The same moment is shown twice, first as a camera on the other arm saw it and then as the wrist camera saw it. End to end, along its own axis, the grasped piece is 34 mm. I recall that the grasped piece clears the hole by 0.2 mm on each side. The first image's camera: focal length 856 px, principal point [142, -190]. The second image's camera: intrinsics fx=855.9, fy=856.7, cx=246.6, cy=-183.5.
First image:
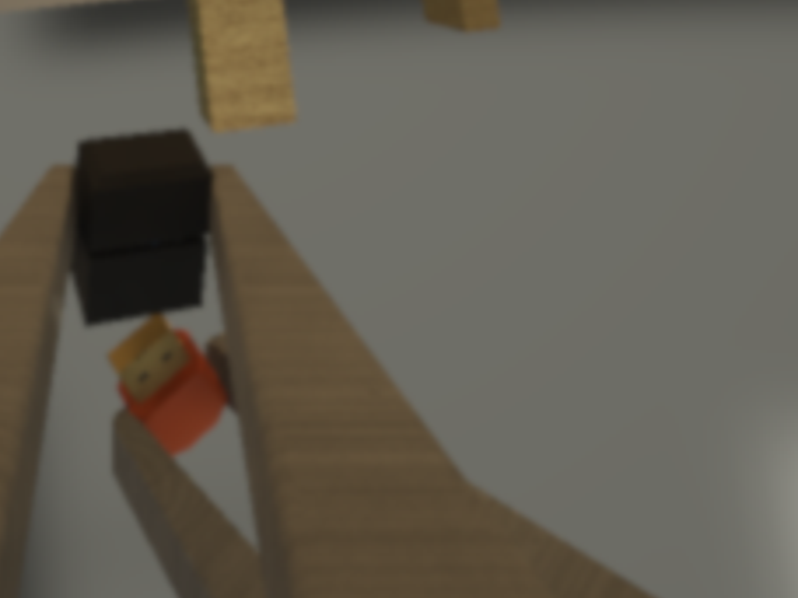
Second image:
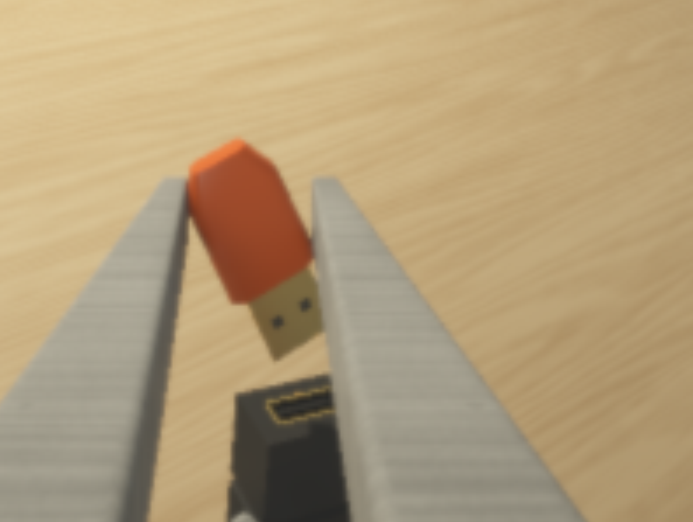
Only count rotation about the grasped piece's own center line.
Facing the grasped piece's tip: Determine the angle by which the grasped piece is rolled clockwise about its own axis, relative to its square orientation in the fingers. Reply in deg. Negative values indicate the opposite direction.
12

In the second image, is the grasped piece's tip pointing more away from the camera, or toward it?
away
